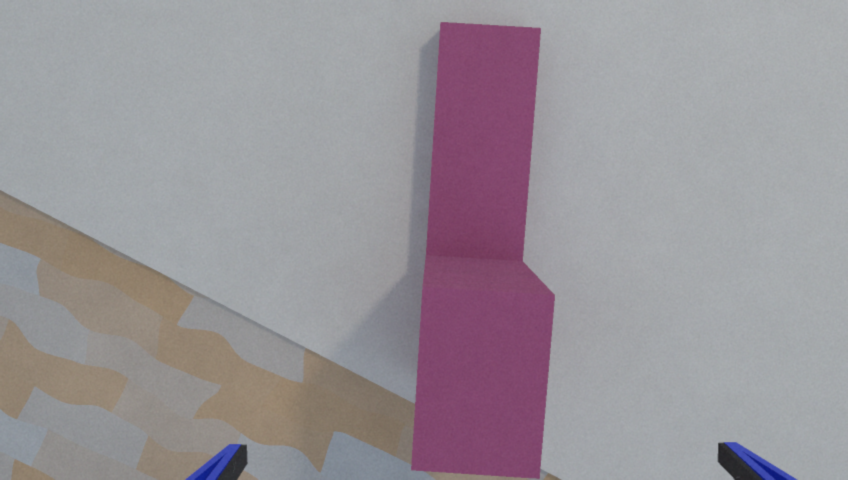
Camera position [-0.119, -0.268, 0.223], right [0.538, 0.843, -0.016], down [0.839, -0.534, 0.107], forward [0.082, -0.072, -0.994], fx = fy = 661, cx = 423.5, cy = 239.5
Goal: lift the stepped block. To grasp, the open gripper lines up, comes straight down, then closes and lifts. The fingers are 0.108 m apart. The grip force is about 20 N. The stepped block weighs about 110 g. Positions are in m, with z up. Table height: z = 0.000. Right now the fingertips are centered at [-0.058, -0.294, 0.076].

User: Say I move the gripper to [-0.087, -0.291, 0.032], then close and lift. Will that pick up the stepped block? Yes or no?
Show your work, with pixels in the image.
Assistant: Open fingertips: [245, 305] and [613, 302]
Their height above the table: 0.032 m
Way in: clear.
The fingers overlap it by 0.037 m from their tips.
Width at the pads: 0.031 m
Once gripped, the pads press on it head-on.
Weight: about 110 g
Center of mass: [475, 300], 0.001 m horizontally from the middle of where it's gripped
The pads can hold that.
Answer: Yes

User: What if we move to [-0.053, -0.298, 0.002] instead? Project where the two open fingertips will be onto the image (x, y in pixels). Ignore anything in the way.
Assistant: [306, 379] and [621, 377]

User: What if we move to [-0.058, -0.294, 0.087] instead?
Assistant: [235, 478] and [740, 476]

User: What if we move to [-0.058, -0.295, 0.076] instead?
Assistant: [243, 456] and [712, 454]
